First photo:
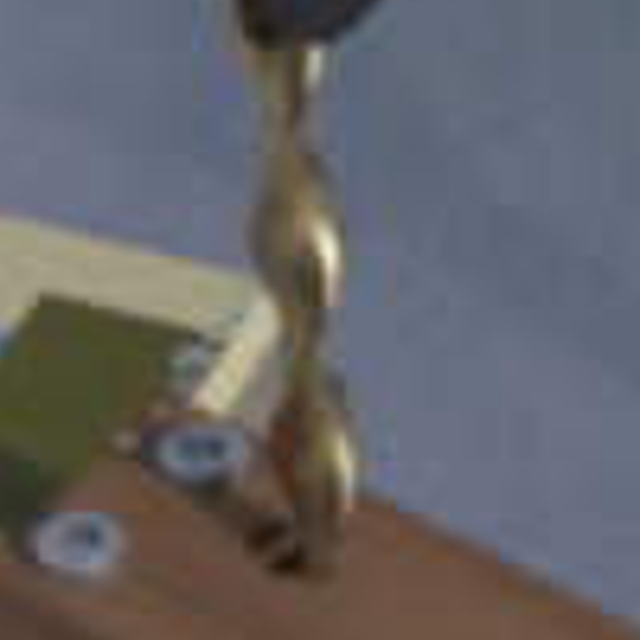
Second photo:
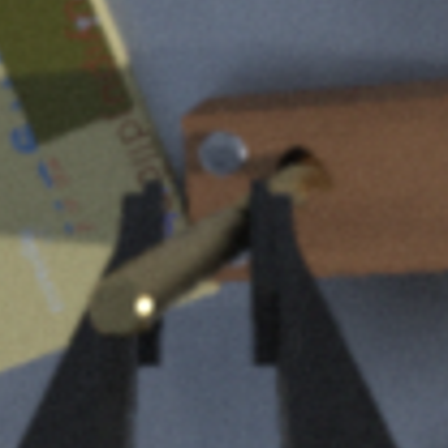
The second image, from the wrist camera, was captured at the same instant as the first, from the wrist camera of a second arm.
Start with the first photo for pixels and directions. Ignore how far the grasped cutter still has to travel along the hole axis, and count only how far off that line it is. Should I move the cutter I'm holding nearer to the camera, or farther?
I should move it farther.
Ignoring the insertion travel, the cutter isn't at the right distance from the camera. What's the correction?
Move it farther from the camera.
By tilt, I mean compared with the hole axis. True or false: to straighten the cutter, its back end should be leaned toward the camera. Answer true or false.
true
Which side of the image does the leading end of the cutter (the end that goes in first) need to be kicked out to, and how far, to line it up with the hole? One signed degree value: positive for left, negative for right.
7°
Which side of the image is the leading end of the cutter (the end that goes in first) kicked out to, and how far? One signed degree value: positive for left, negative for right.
-7°
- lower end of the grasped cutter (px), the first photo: (321, 559)
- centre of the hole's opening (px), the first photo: (293, 548)
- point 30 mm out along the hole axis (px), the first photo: (315, 145)
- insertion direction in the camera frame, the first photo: [-0.02, 0.66, 0.75]
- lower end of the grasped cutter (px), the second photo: (318, 173)
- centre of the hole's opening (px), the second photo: (297, 167)
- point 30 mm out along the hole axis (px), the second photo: (275, 206)
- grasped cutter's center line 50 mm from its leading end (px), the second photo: (210, 246)
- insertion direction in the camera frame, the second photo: [0.14, -0.19, 0.97]
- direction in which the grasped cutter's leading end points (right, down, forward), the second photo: [0.30, -0.19, 0.94]
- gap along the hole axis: 1.1 mm
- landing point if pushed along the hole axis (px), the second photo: (319, 172)
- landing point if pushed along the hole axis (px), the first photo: (320, 573)
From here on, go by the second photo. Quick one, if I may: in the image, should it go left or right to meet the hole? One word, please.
left
